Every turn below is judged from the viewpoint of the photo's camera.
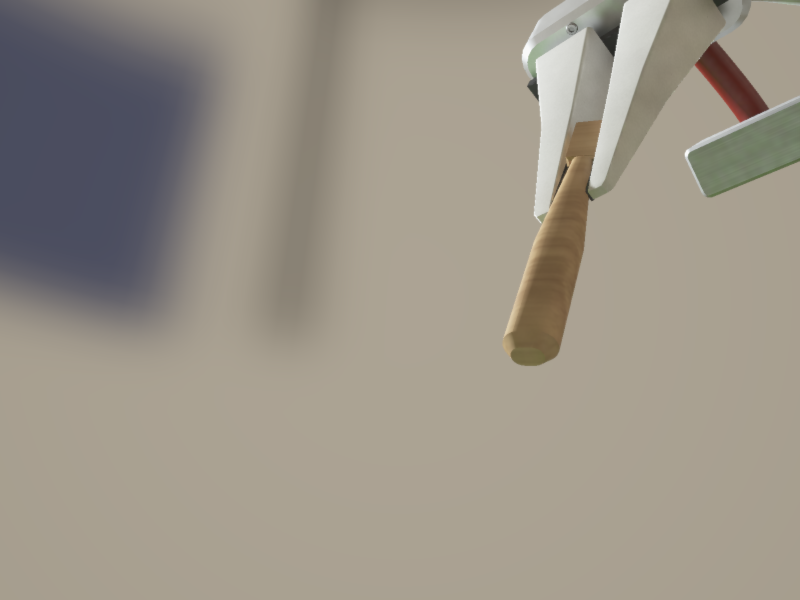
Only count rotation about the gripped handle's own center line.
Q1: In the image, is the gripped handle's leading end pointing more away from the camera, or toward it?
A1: Toward

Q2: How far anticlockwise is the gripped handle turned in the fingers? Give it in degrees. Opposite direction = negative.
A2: -26

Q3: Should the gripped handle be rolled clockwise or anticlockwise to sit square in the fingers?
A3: Anticlockwise
